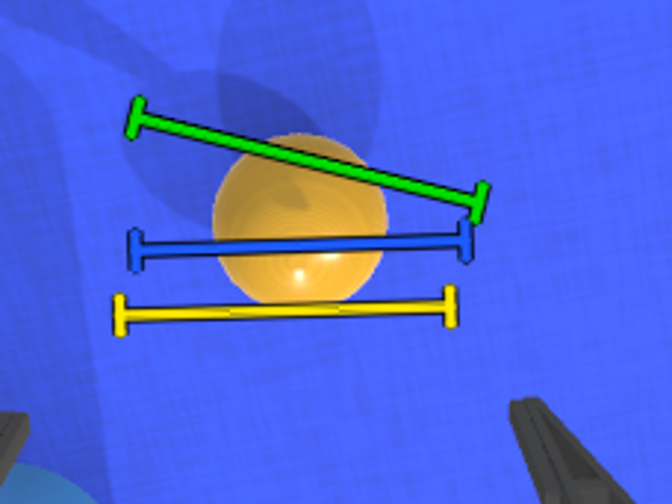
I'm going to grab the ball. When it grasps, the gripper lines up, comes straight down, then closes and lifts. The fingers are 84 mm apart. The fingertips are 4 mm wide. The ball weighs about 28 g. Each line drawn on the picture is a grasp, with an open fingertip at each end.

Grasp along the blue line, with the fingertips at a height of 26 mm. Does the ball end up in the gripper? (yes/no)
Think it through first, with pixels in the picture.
Open fingertips: (135, 250) and (465, 240)
Way in: clear.
The fingers overlap it by 18 mm from their tips.
Width at the pads: 42 mm
Once gripped, the pads press on it about 15° from head-on.
Weight: about 28 g
Center of mass: (300, 221), 5 mm horizontally from the middle of where it's gripped
The pads can hold that.
Answer: yes
